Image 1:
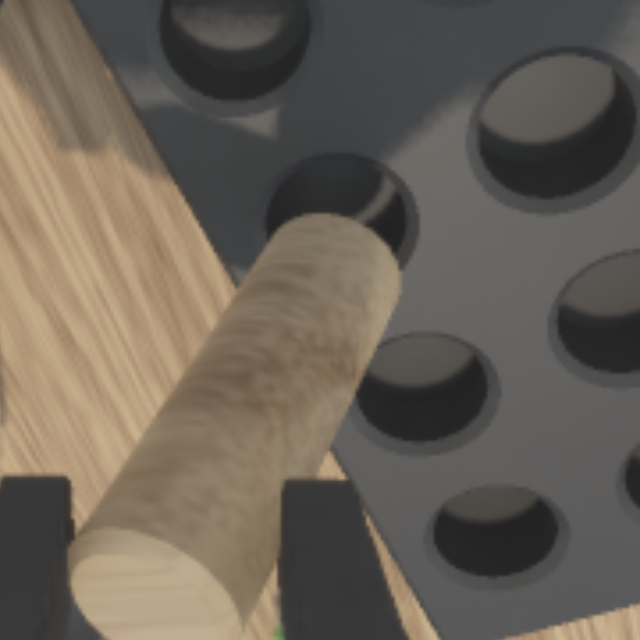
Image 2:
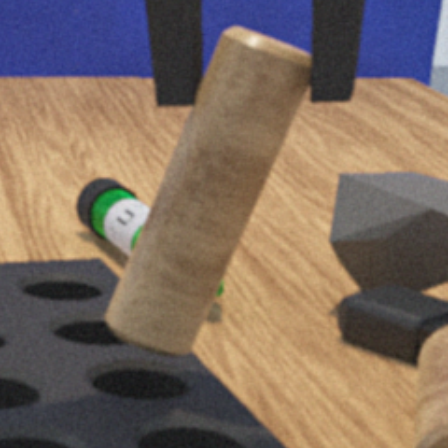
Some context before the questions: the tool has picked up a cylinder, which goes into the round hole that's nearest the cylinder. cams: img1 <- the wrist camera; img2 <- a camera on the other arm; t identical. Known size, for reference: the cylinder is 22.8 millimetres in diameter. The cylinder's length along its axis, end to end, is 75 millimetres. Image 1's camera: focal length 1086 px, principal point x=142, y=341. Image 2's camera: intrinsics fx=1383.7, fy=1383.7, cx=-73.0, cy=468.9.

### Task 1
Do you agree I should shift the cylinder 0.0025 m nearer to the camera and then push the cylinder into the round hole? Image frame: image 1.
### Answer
No. Tilt the cylinder's back end 18° to the right and 5° nearer to the camera, pivoting on its tip. Then make that move, and guide it straight in.
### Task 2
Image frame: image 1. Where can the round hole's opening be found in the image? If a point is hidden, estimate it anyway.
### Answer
x=335, y=229
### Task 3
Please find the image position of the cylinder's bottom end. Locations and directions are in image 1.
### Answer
x=334, y=268
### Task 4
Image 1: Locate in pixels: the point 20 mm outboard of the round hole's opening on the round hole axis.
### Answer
x=337, y=286
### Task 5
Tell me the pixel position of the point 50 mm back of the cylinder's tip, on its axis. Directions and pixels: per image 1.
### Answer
x=222, y=469
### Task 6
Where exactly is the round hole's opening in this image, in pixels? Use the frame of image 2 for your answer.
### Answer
x=140, y=378
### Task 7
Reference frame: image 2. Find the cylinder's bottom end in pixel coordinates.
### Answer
x=145, y=339
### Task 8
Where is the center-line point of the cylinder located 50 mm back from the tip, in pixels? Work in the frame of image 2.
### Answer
x=228, y=147
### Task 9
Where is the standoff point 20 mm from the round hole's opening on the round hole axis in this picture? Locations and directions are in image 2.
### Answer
x=146, y=301
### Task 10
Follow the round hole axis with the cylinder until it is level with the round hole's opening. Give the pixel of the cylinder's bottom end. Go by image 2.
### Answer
x=142, y=375
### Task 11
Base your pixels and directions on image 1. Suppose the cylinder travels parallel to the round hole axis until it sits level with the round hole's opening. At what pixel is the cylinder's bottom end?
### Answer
x=334, y=242
